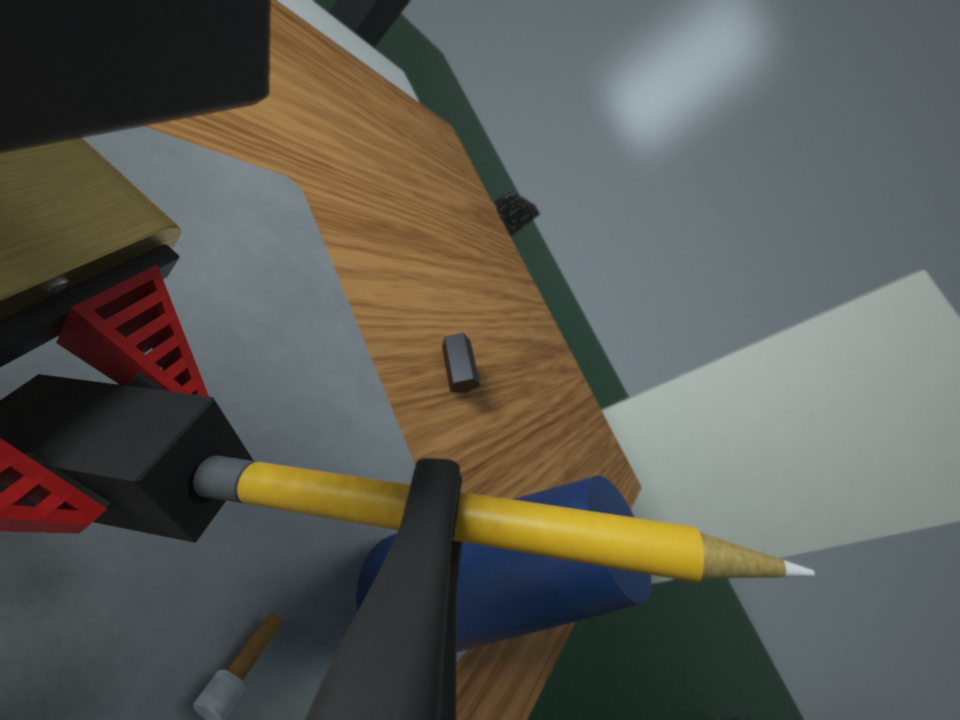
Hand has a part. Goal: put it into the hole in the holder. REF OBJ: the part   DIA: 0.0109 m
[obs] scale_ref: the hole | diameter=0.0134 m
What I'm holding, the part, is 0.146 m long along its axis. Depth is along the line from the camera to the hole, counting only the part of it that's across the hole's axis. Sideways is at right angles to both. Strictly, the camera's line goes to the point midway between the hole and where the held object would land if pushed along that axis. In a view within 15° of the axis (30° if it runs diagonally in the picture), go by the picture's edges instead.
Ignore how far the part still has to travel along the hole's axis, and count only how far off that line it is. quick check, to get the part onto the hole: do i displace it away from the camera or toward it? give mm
away from the camera, 1.6 mm

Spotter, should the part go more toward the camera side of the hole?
No

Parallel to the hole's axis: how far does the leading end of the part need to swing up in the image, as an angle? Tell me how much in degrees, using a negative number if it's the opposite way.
0

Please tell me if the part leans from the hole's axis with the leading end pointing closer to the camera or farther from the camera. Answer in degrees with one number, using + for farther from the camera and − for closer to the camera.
3
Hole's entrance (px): [208, 479]
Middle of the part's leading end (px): [208, 475]
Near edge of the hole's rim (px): [190, 476]
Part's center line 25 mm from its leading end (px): [287, 488]
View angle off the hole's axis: 51°
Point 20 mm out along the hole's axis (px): [272, 490]
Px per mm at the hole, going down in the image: 3.9
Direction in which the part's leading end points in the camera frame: [-0.97, -0.07, 0.21]

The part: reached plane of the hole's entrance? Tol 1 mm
Yes
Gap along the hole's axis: 0.6 mm
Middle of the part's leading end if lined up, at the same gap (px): [210, 479]
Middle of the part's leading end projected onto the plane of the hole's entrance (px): [206, 475]
